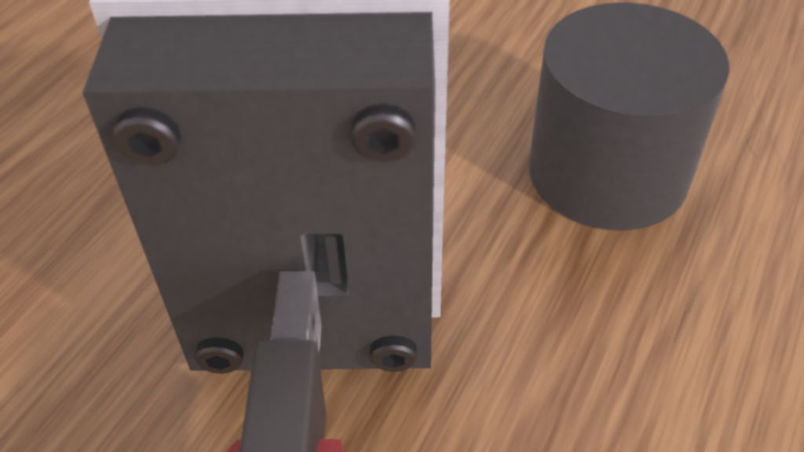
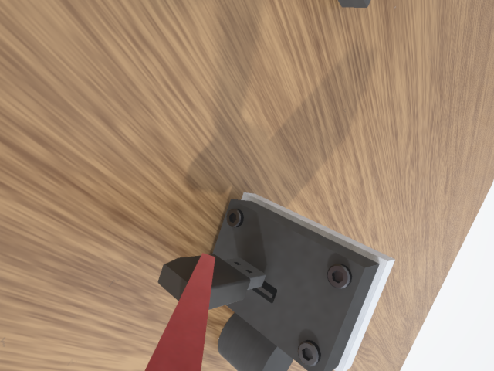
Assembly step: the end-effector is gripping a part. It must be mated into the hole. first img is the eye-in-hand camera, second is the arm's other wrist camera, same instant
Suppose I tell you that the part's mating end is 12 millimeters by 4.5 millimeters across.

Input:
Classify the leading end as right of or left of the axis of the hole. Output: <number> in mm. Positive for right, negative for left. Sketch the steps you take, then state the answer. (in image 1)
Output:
Leading end at (301, 299), hole at (325, 266)
Gap along the axis ≈ 1.9 mm
Pushed straight in, it lands at (302, 288)
Its miss has a component of 21.7 px left
Scale that way ≈ 7.71 px/mm
Offset = 21.7 / 7.71 = 2.8 mm
Answer: -2.8
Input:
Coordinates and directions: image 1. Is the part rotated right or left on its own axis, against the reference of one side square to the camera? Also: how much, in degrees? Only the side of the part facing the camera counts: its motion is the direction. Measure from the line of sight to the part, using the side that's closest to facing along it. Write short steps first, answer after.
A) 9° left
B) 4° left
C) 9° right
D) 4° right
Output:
Across its leading end, its midline runs from (284, 299) to (318, 299)
Square to the camera, that would run from (283, 297) to (318, 301)
So it's rolled about 9° left
Answer: A
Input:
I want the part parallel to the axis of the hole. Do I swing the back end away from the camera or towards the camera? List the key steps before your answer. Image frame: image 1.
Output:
If it were straight, the part would be seen about 54° from end-on
It's seen about 52° from end-on
Its back end leans 54 - 52 = 2° towards the camera, so its leading end points away from the camera
Answer: Away
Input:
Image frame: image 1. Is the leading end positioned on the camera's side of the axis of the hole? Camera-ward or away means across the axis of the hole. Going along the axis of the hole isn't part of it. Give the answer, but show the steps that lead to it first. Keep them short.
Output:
Image 1: leading end at (301, 299), hole at (325, 266)
Image 2: leading end at (250, 271), hole at (260, 287)
Let g be the gap along the axis, d the offset away from image 1's camera, and s the offset to the right in image 1
s ≈ -2.8 mm
In image 1 it looks 4.6 mm out along the axis: 0.79 g + 0.62 d + 0.01 s = 4.6
In image 2 it looks -5.6 mm across the axis (down is positive): -0.74 d + 0.67 s = -5.6
Solving: g = 1.9 mm, d = 5.0 mm
Answer: No
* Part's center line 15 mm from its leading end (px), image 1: (290, 398)
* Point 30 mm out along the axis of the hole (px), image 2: (195, 301)
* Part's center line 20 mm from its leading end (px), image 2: (211, 279)
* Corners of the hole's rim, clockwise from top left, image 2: (249, 270), (277, 289), (272, 304), (244, 284)
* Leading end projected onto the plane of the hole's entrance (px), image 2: (254, 271)
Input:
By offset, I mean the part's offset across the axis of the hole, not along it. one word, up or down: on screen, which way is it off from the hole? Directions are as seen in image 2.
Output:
up
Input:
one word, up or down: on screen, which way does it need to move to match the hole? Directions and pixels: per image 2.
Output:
down
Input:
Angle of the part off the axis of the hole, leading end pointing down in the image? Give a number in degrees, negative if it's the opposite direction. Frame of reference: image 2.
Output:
-1
